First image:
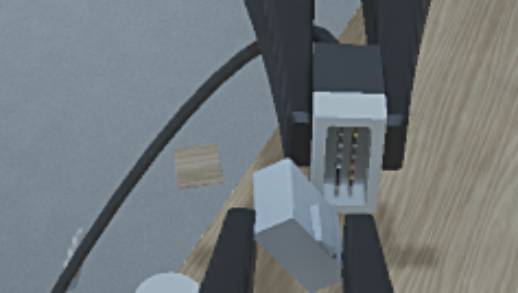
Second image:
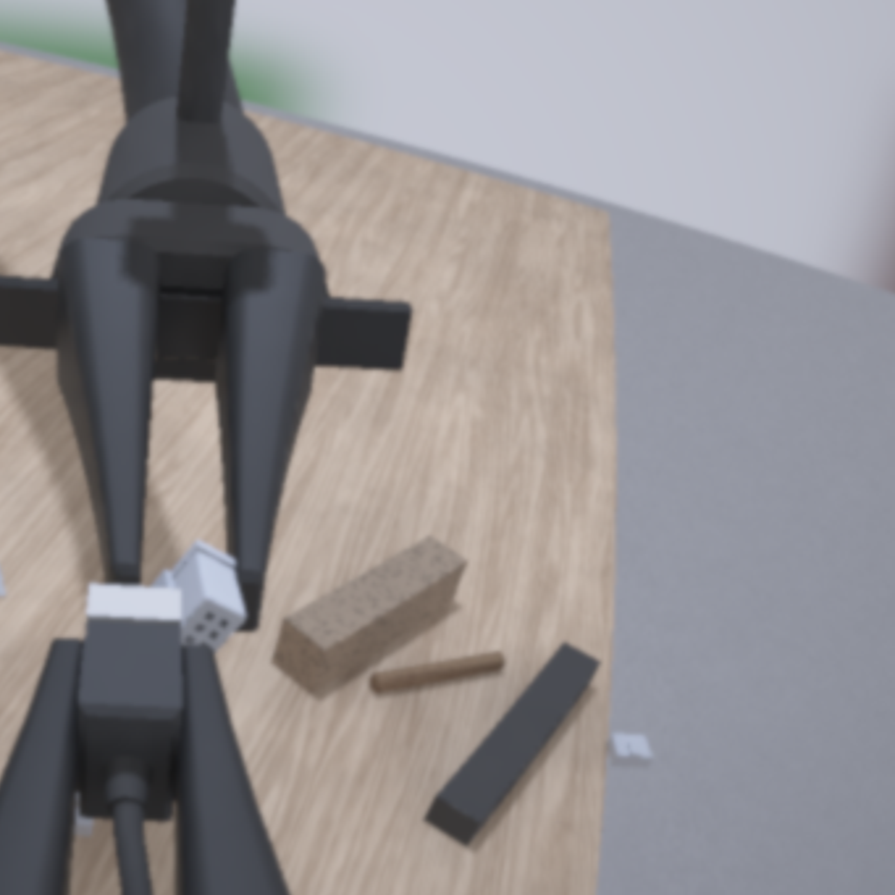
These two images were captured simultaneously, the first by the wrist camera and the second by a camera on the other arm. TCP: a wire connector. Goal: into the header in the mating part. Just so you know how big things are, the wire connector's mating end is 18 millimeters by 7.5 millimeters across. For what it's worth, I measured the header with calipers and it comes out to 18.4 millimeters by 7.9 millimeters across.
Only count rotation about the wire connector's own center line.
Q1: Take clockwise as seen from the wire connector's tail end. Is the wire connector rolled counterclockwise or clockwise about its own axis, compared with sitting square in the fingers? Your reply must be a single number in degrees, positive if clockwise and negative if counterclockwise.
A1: -32
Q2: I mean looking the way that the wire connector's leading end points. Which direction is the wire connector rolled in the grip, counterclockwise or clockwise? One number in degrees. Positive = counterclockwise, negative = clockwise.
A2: 32
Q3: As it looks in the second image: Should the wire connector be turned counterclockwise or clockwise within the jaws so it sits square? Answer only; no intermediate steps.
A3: Counterclockwise
